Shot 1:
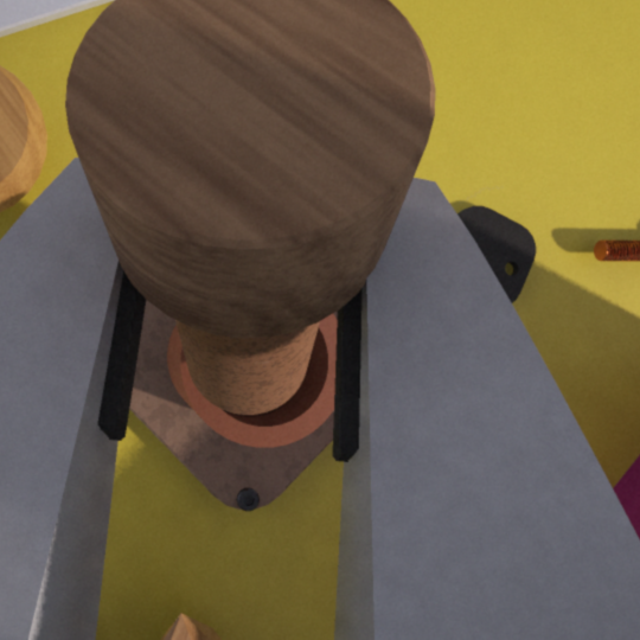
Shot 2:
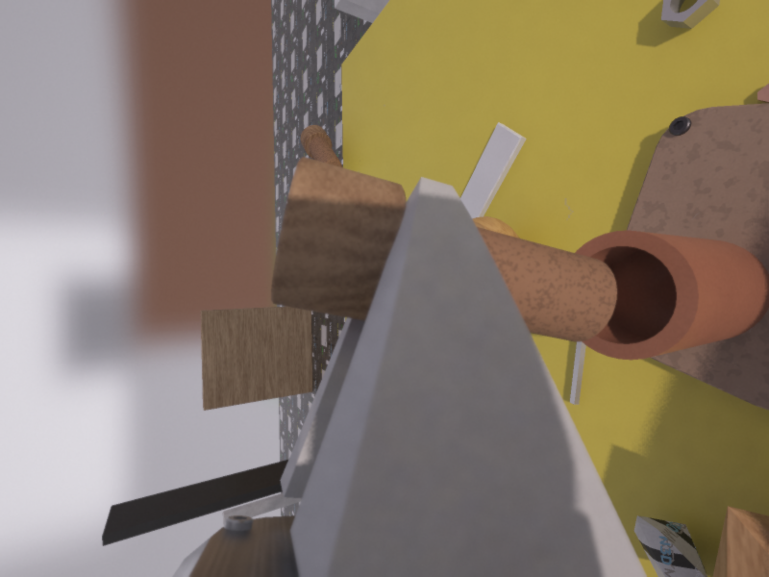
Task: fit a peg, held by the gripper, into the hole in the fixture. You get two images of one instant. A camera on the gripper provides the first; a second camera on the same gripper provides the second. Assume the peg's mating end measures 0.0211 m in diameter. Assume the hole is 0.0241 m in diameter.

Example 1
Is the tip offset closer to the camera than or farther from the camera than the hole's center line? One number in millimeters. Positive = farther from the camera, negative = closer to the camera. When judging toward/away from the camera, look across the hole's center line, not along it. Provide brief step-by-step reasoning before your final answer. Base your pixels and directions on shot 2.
Tip at (585, 300), hole at (617, 295)
Gap along the axis ≈ 6.3 mm
Pushed straight in, it lands at (599, 299)
Its miss has a component of 18.5 px farther from the camera
Scale that way ≈ 4.13 px/mm
Offset = 18.5 / 4.13 = 4.5 mm
Final answer: 4.5

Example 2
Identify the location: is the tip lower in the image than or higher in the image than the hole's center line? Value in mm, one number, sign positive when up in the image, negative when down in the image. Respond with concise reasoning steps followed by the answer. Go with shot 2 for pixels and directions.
Tip at (585, 300), hole at (617, 295)
Gap along the axis ≈ 6.3 mm
Pushed straight in, it lands at (599, 299)
Its miss has a component of 3.7 px down in the image
Scale that way ≈ 3.98 px/mm
Offset = 3.7 / 3.98 = 0.9 mm
Final answer: -0.9

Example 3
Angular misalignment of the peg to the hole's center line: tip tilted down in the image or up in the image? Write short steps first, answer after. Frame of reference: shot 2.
Tip at (585, 300)
50 mm back along its center line: (395, 256)
If it were straight, that would be at (421, 311)
The difference has a component of 61.6 px up in the image
At about 5.04 px/mm, that's 61.6 / 5.04 = 12.2 mm
Its tail end leans asin(12.2 / 50) = 14° that way, so its tip points down in the image
Final answer: down

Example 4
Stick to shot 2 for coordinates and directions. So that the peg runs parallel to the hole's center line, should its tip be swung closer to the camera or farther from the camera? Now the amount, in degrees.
16° farther
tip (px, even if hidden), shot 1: (247, 357)
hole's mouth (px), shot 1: (265, 361)
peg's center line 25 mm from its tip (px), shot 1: (247, 305)
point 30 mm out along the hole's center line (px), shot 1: (305, 366)
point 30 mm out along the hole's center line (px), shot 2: (538, 299)
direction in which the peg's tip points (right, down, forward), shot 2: [0.95, 0.20, 0.23]
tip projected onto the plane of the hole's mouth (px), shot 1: (241, 357)

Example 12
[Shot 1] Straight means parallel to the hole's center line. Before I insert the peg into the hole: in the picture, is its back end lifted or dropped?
Lifted

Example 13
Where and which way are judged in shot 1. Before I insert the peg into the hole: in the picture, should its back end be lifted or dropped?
Dropped
